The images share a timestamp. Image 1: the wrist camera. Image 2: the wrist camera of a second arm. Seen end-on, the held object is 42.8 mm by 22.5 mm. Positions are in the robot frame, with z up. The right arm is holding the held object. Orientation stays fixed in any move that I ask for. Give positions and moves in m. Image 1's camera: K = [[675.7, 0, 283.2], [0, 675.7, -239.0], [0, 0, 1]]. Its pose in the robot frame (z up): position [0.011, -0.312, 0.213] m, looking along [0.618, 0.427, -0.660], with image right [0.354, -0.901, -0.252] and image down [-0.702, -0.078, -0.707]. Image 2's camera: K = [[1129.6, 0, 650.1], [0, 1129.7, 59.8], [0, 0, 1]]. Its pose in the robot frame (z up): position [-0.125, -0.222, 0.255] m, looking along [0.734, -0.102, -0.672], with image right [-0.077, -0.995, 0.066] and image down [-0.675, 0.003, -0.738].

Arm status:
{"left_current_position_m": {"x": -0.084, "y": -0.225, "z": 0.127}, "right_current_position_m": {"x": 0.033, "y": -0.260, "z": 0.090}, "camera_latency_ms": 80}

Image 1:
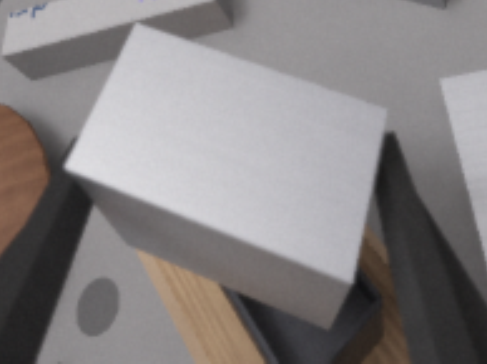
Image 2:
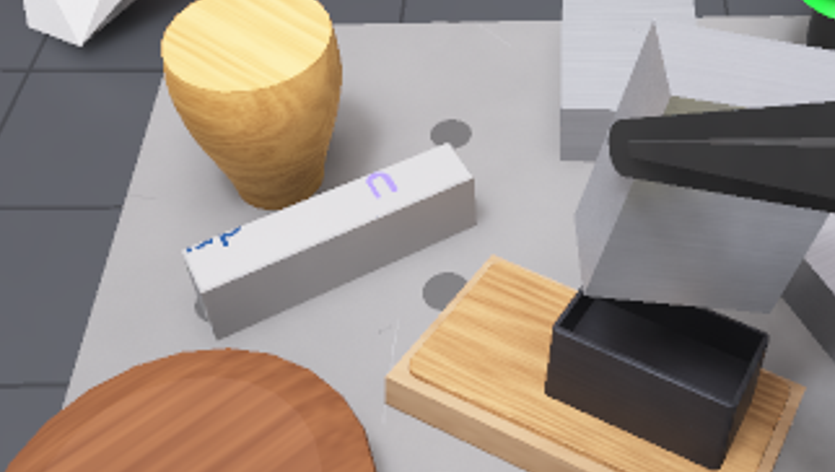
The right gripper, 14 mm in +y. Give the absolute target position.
{"x": 0.033, "y": -0.246, "z": 0.090}
